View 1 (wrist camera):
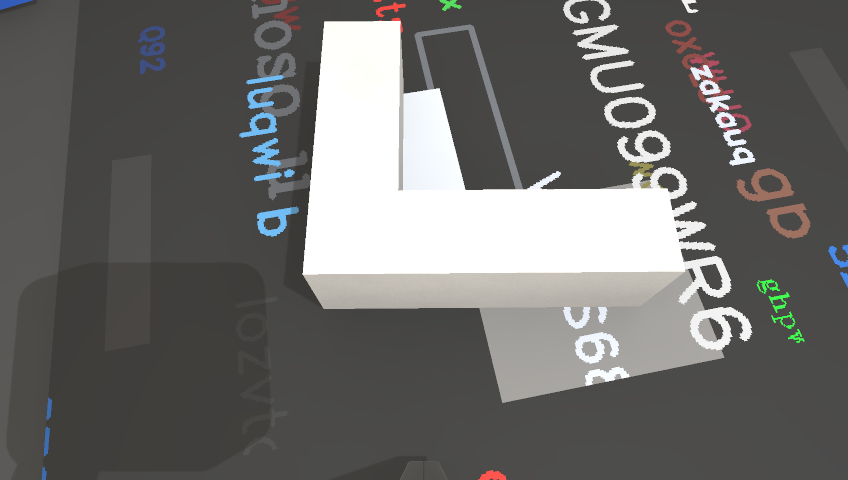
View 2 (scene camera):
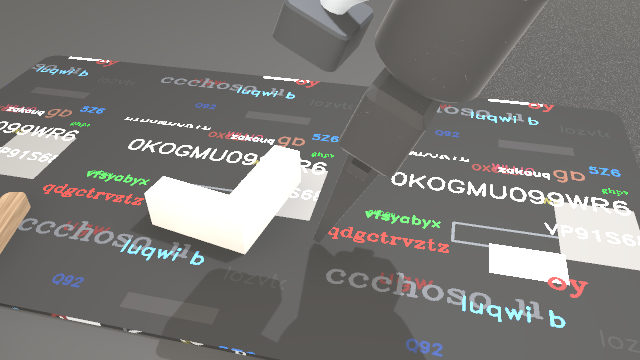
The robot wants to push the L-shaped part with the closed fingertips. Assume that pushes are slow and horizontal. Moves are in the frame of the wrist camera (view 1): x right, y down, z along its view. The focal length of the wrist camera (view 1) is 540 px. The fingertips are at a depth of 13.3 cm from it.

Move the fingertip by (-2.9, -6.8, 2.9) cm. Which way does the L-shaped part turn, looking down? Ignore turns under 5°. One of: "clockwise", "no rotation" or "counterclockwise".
clockwise

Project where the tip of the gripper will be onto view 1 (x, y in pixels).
(326, 201)

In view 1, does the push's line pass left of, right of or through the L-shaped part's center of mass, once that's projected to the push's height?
Left of it
